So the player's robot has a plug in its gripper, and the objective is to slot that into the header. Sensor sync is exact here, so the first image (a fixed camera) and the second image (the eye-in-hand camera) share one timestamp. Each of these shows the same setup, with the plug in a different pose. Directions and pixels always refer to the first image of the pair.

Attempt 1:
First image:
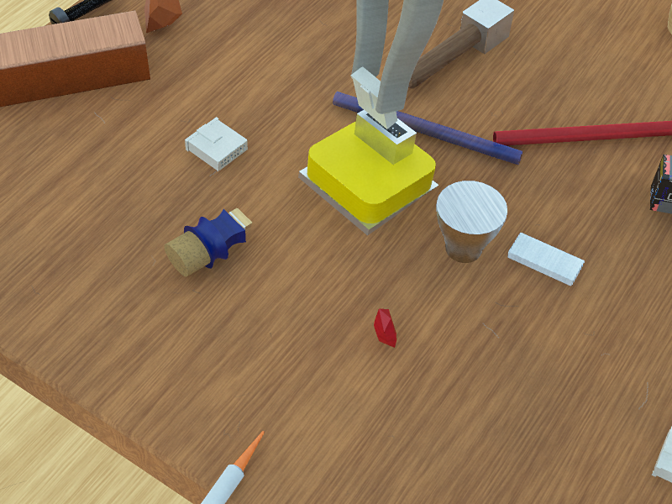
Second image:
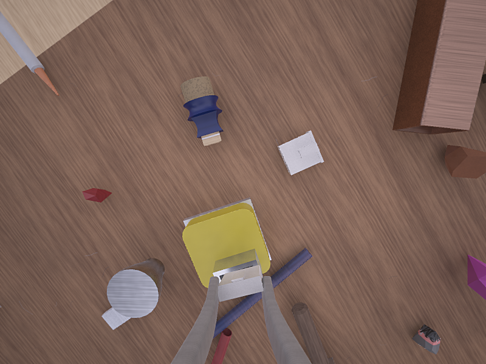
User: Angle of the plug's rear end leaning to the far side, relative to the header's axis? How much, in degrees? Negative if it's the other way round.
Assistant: -14

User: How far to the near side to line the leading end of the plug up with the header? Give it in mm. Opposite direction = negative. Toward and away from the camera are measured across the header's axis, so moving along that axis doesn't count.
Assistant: 1.1

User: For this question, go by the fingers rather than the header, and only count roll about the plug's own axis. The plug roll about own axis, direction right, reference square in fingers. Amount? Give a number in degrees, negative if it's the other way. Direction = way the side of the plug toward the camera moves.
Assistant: 14

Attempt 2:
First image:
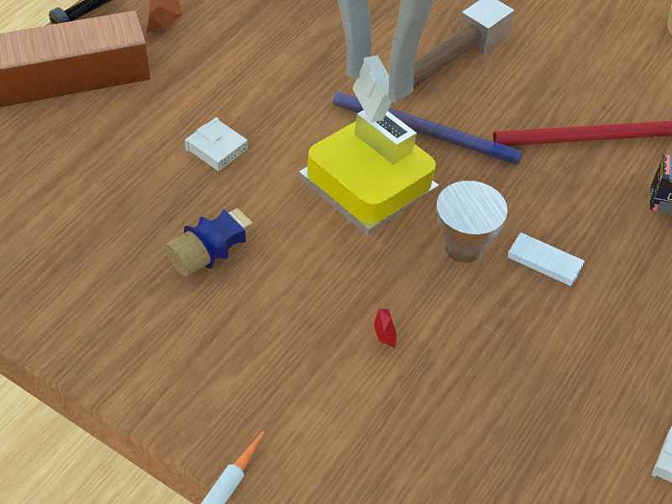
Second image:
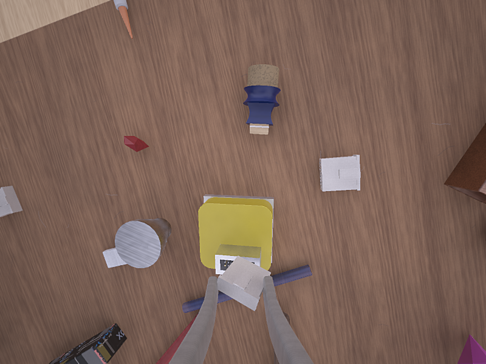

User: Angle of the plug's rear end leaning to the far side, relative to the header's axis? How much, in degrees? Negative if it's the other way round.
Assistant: -10

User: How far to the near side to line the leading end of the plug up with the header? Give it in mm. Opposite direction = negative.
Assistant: 3.7

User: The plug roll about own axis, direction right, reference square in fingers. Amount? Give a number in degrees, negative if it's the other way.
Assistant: -16

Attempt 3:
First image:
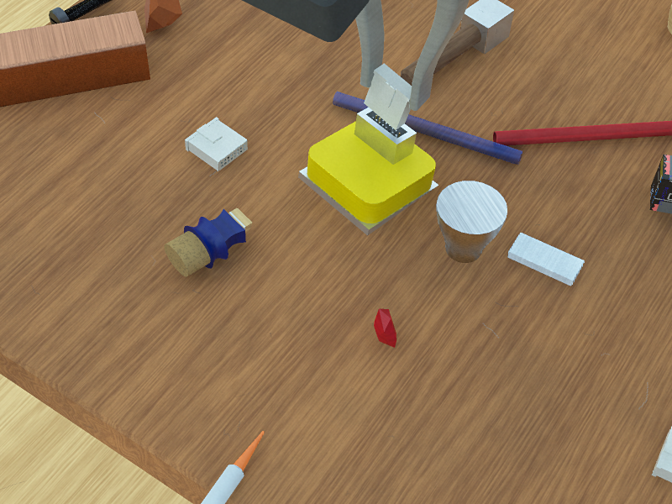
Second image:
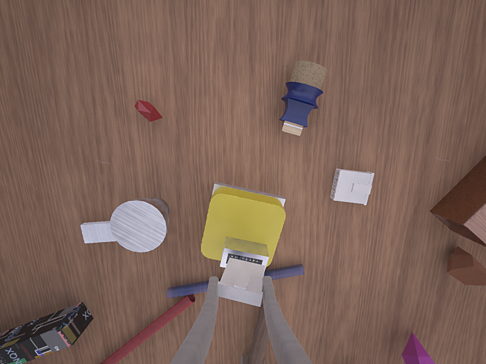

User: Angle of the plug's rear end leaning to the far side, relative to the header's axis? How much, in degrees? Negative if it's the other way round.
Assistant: -6

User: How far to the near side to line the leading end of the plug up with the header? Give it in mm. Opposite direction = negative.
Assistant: -1.4

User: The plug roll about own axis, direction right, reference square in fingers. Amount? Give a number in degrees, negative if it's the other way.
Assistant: -8

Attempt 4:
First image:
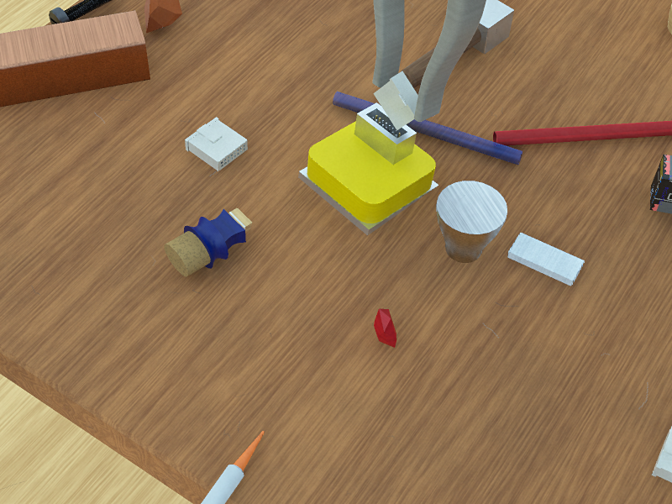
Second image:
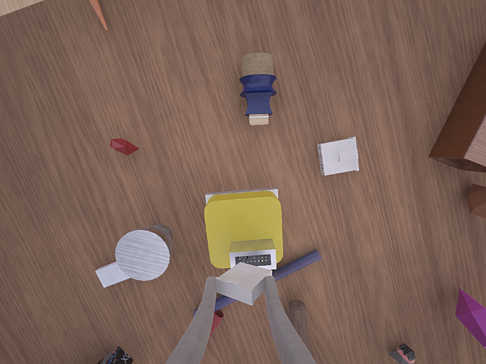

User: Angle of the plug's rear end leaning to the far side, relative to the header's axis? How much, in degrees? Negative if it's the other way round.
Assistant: -29

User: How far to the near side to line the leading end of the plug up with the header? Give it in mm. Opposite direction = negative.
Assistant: 2.5

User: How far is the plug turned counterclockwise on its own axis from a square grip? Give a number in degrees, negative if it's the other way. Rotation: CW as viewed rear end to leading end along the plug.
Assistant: 2

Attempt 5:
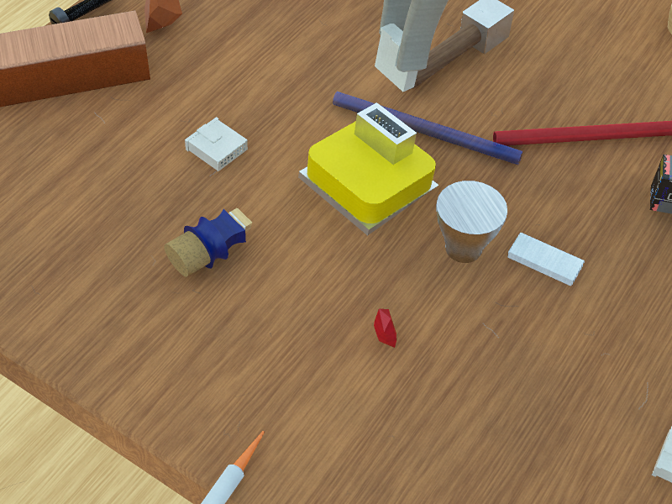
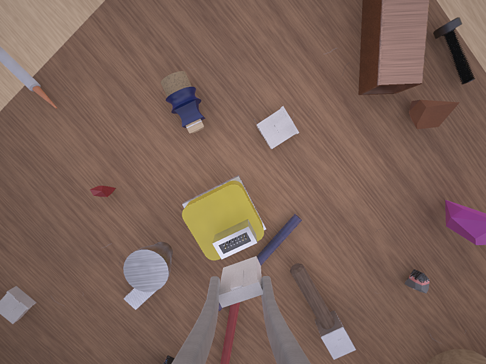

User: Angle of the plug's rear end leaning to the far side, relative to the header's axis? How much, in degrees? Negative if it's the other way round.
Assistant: -2

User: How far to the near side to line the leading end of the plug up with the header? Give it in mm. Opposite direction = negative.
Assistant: 5.7

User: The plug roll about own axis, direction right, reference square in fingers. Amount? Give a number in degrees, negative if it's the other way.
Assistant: 23
